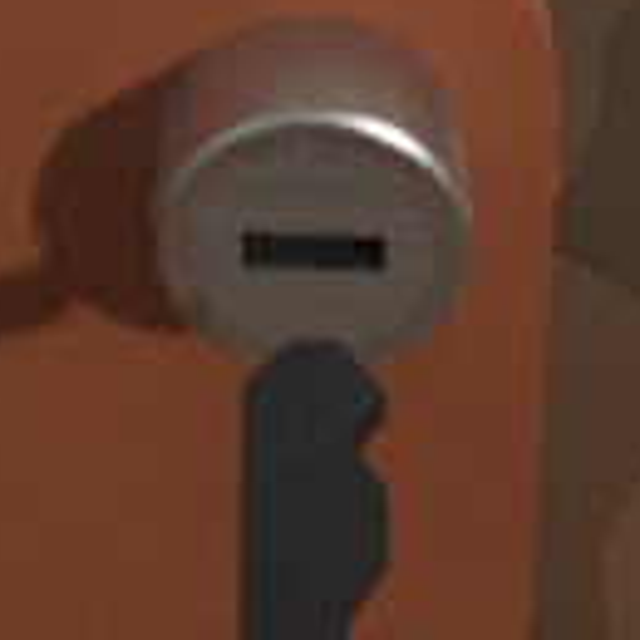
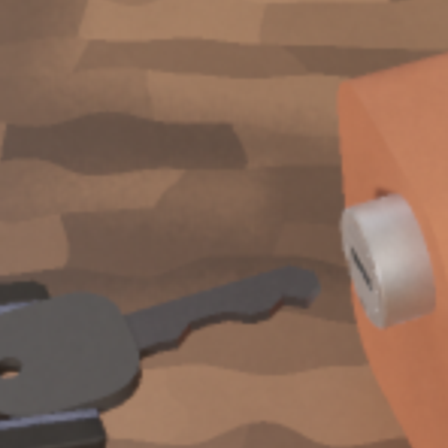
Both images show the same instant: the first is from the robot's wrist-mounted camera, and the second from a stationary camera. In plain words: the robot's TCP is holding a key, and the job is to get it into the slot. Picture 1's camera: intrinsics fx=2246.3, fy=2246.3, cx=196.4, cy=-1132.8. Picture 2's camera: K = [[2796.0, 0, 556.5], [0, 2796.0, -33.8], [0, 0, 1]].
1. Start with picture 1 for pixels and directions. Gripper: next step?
It's lined up and straight, so slide it straight in.
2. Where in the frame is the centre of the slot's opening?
[313, 251]
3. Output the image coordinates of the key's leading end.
[312, 354]
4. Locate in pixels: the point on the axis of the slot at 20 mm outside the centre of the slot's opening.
[322, 586]
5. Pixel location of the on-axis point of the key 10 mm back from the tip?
[317, 526]
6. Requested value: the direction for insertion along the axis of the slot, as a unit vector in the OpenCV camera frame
[0.03, -0.23, 0.97]
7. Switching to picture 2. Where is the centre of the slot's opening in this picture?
[361, 269]
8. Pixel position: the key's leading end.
[317, 281]
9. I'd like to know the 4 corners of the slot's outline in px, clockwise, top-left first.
[351, 244], [371, 281], [372, 293], [352, 257]
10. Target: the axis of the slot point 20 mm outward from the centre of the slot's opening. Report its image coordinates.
[232, 308]
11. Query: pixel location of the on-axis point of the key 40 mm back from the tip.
[51, 362]
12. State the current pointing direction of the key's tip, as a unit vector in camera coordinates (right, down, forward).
[0.92, -0.25, 0.31]
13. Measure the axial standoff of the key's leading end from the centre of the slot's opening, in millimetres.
6.8 mm
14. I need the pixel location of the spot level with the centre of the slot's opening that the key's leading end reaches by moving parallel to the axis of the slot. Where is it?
[361, 268]
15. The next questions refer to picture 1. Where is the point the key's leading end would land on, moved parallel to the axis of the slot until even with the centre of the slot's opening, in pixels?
[310, 251]
